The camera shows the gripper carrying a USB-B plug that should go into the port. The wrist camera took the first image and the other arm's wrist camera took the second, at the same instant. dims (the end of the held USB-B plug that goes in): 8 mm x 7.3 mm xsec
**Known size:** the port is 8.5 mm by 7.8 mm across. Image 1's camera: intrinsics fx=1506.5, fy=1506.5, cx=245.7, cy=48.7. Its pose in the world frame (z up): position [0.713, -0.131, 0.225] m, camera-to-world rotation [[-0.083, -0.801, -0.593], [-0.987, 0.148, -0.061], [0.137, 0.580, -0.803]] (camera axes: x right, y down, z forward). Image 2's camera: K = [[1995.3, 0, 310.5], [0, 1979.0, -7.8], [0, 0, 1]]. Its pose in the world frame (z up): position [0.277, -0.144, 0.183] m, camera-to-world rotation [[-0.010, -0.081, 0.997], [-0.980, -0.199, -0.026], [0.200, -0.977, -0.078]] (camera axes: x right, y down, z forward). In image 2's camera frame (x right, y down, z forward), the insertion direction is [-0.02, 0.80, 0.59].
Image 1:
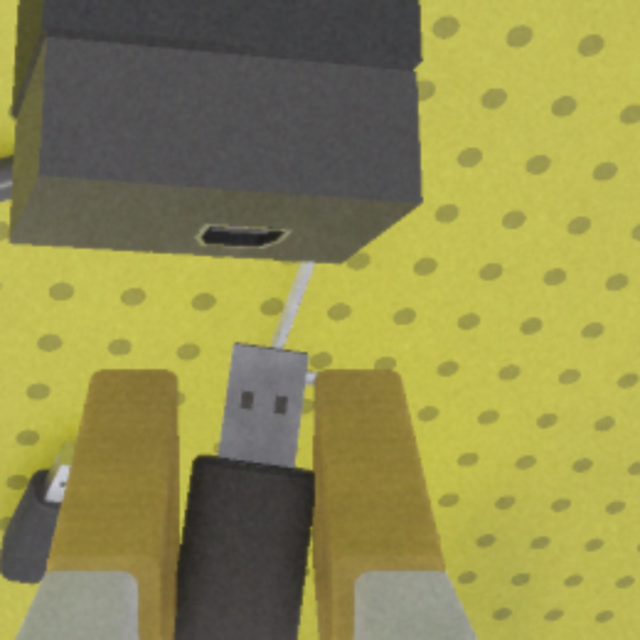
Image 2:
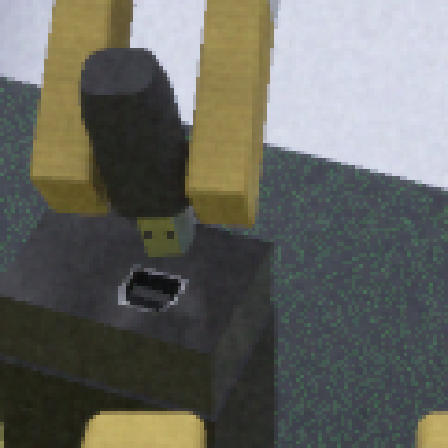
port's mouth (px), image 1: (239, 237)
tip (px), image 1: (271, 348)
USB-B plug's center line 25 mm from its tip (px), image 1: (238, 592)
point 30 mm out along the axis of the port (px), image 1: (239, 522)
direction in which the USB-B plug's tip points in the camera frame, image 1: [0.14, -0.97, 0.21]
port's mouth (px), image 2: (150, 291)
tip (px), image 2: (169, 238)
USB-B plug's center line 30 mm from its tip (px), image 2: (131, 115)
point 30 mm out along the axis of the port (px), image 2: (144, 153)
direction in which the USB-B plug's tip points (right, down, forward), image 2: [0.14, 0.70, 0.70]
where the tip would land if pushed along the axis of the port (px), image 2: (170, 292)
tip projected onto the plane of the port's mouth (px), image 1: (270, 237)
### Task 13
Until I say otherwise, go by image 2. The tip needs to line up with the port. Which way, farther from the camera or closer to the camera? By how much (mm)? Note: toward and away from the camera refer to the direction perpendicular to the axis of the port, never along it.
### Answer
farther, 0.6 mm
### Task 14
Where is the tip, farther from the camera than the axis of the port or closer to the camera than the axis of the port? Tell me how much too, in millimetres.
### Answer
closer, 0.6 mm
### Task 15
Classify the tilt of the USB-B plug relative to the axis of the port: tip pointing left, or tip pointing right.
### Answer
right
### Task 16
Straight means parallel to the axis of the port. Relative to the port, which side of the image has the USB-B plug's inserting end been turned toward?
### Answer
Right
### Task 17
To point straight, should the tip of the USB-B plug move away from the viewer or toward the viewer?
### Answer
toward
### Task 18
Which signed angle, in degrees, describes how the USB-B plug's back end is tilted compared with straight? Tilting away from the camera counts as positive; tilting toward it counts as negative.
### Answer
-7°
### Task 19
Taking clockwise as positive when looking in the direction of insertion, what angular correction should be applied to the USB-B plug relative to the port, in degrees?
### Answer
14°
